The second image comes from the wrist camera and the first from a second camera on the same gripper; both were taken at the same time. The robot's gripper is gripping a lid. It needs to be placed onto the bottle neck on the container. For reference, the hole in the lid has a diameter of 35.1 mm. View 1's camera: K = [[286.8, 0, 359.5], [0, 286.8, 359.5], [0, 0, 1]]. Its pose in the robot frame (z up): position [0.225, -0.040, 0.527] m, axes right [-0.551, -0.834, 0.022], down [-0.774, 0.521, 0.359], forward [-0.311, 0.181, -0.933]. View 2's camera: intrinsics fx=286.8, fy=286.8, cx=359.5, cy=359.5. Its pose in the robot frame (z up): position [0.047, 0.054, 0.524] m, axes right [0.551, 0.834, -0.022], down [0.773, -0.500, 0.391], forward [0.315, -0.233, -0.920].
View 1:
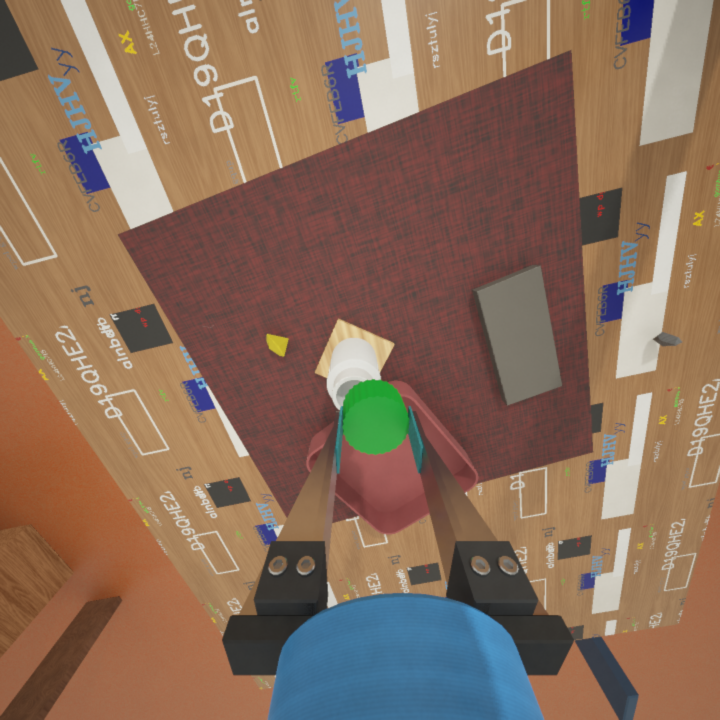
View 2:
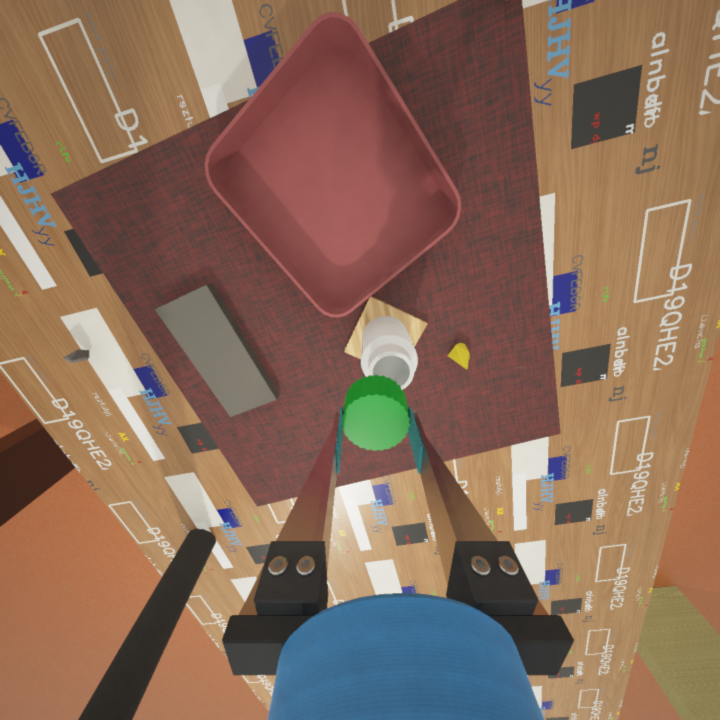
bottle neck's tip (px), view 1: (354, 396)
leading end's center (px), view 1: (372, 406)
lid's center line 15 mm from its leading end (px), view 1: (374, 418)
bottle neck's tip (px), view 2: (391, 372)
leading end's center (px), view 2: (375, 401)
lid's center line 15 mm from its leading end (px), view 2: (375, 414)
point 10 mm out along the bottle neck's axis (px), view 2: (392, 378)
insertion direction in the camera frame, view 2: [0.02, -0.39, 0.92]
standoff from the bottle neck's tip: 29 mm
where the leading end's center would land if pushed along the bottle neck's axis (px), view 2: (374, 381)
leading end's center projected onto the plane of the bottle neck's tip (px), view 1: (370, 387)

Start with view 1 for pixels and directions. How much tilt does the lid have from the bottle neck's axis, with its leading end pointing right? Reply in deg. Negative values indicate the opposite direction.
-1.6

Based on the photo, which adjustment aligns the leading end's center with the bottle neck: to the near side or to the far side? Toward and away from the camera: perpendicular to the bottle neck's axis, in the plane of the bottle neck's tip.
far side

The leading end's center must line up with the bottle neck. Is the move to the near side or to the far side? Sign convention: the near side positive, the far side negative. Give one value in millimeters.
-7
